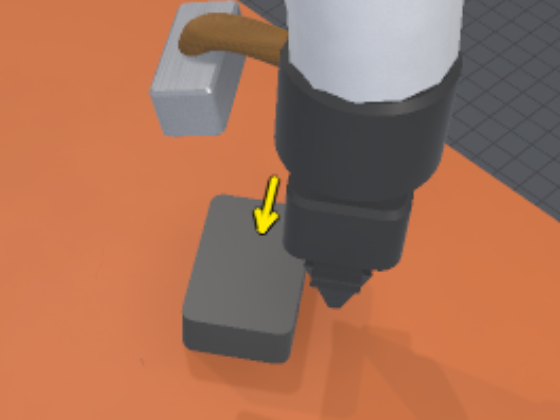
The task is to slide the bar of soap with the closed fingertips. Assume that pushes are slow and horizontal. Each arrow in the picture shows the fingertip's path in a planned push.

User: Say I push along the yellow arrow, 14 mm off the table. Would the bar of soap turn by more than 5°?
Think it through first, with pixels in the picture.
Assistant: The push goes from (274, 179) to (262, 229).
In the picture, it goes mostly down.
The center of mass is at (249, 276).
The push's line passes through the center of mass.
Pushing down, through the center of mass, slides it with almost no turn.
Answer: No
